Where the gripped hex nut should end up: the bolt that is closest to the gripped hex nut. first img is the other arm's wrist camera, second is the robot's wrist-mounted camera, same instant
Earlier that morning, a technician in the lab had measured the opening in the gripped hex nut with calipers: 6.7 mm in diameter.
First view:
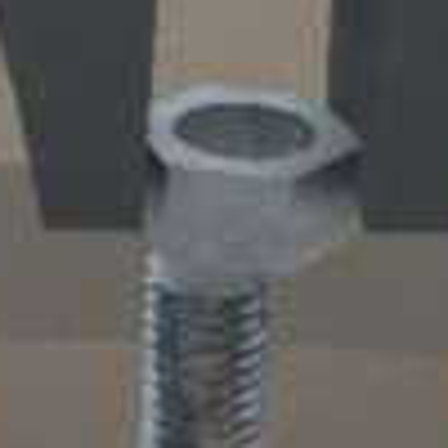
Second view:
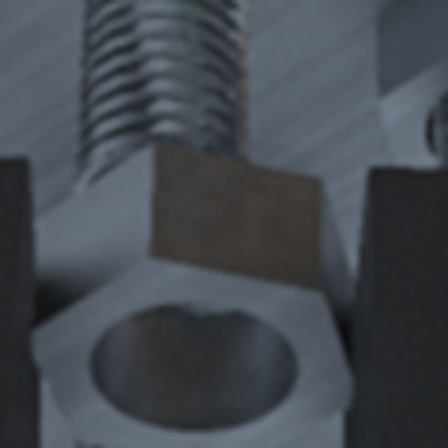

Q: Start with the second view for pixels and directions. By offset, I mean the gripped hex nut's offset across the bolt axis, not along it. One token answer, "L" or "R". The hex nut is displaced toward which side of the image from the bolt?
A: R
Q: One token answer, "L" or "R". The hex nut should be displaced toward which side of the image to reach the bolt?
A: L
